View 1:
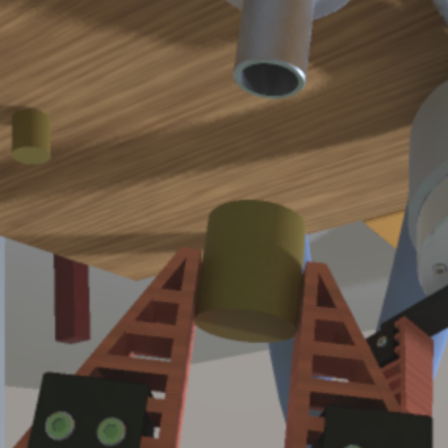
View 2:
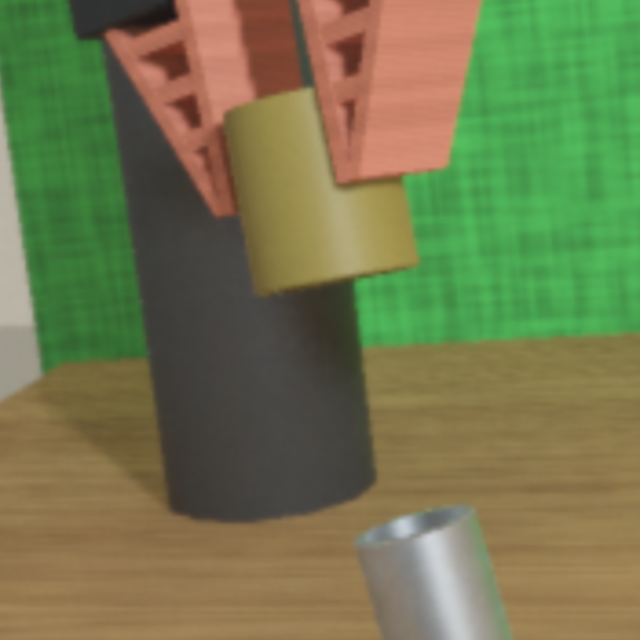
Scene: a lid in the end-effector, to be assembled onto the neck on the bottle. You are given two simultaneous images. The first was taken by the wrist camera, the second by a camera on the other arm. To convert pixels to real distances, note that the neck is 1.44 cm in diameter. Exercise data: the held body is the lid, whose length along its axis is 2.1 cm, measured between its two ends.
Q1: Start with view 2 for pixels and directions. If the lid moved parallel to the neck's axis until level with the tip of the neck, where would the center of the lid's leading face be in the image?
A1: (410, 528)
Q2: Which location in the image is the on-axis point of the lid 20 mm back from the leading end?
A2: (305, 107)
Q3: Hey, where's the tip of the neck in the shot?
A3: (413, 524)
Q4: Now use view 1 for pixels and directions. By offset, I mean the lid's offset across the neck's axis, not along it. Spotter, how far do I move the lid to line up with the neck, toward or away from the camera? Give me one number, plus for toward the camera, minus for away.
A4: +1.6 mm
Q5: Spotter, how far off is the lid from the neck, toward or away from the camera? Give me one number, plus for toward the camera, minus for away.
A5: -1.6 mm
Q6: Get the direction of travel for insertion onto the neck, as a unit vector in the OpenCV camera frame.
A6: [0.12, -0.97, 0.22]
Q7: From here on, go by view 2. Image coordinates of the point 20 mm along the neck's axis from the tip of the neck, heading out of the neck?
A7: (364, 357)
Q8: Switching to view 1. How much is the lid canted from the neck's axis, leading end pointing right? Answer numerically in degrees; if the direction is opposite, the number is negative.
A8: 0
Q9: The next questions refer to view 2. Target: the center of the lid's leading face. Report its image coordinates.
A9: (337, 281)
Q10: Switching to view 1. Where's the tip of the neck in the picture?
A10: (268, 80)
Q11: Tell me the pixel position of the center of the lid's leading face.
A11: (257, 223)
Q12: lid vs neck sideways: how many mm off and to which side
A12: 1.2 mm, right
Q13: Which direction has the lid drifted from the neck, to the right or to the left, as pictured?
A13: It has drifted to the right.
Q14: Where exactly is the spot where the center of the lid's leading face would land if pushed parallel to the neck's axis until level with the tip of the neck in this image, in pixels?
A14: (274, 85)
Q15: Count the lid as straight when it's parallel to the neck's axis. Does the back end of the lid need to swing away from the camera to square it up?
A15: Yes
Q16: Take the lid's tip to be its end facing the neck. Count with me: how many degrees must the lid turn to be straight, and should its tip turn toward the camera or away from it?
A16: 7 degrees, toward the camera.
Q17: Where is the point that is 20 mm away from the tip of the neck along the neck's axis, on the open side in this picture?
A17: (257, 173)
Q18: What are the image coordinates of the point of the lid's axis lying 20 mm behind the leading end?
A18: (246, 322)
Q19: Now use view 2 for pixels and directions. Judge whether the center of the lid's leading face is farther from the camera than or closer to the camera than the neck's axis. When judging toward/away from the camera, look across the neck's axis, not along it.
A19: Closer
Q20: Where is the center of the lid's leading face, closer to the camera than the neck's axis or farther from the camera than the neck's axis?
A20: Closer
